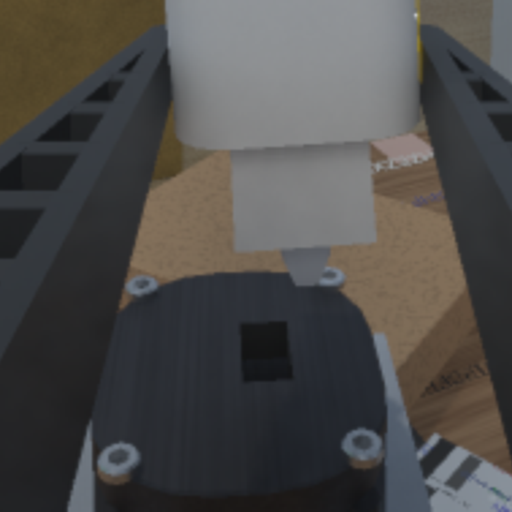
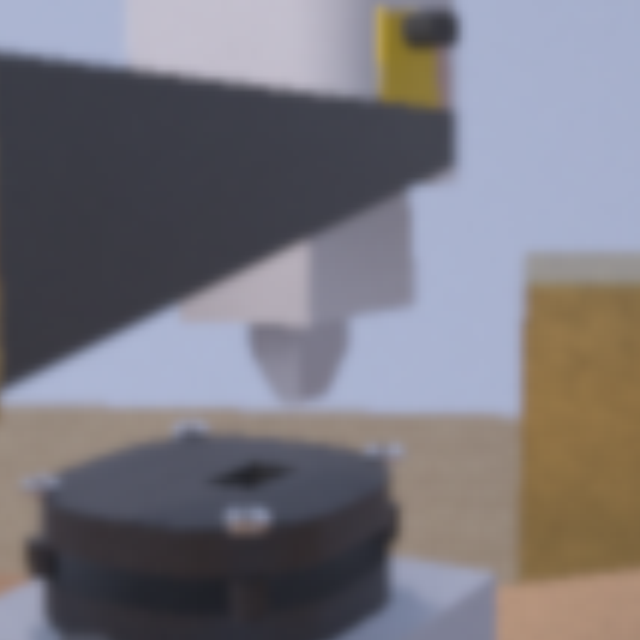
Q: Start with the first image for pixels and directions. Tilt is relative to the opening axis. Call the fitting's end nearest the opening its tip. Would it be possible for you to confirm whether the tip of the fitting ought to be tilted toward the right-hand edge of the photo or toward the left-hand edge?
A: It ought to be tilted toward the left-hand edge.
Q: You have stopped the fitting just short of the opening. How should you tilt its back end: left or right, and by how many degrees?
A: Right, 3°
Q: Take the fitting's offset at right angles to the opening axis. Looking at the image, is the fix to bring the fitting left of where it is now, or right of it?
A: The fix is to bring it left.
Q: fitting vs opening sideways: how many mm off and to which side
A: 6.6 mm, right
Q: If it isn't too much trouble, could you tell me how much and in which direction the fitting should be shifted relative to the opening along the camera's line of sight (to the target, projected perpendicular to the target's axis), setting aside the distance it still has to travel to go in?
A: 2.8 mm toward the camera
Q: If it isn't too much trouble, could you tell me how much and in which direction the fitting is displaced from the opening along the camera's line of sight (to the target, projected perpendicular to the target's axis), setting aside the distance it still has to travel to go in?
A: 2.8 mm away from the camera
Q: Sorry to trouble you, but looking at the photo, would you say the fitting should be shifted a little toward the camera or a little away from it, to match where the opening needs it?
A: toward
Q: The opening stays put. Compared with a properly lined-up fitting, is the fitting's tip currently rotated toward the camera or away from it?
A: The tip is rotated 3° toward the camera.
